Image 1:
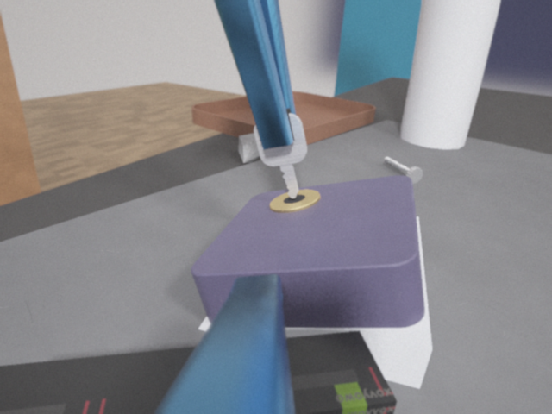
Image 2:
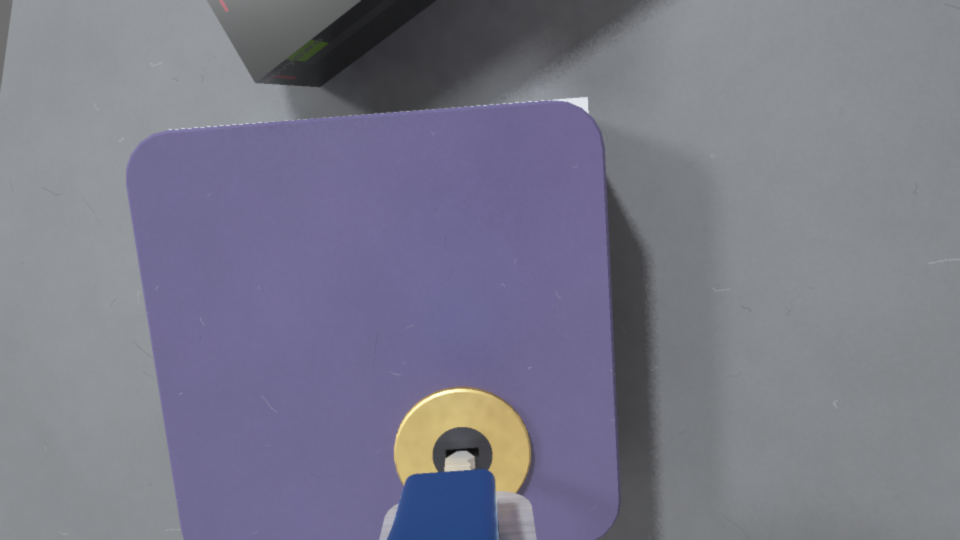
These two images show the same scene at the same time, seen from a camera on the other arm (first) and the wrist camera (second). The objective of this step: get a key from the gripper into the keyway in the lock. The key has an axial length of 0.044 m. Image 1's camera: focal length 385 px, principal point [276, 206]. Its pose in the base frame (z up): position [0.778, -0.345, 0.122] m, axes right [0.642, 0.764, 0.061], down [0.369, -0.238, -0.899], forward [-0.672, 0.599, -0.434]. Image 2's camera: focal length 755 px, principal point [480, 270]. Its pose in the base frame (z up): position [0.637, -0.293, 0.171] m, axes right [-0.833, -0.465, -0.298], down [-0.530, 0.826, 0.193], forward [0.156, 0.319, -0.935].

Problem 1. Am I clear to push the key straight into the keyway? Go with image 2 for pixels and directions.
Yes. It's lined up and straight, so push it straight in.

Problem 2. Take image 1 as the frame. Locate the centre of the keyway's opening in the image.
[294, 199]

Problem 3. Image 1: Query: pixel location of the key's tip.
[293, 197]

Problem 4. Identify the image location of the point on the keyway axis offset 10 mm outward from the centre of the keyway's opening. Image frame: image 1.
[290, 181]

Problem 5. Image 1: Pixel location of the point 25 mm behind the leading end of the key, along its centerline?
[283, 152]

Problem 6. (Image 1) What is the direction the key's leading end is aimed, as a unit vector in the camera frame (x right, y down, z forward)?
[0.23, 0.91, 0.35]

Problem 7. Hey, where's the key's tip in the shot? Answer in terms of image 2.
[462, 456]

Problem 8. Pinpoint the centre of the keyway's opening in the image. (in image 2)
[462, 455]

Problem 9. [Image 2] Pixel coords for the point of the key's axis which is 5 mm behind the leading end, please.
[461, 467]

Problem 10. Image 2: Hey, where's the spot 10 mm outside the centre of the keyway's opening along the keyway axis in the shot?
[461, 477]

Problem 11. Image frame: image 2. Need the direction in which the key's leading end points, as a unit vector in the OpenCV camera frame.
[0.00, -0.18, 0.98]

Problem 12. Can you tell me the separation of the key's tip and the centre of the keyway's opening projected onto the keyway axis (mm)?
1.0 mm

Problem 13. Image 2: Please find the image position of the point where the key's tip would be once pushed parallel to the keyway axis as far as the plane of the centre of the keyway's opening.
[462, 454]

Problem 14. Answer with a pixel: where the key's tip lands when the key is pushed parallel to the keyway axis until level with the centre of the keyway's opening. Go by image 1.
[294, 199]
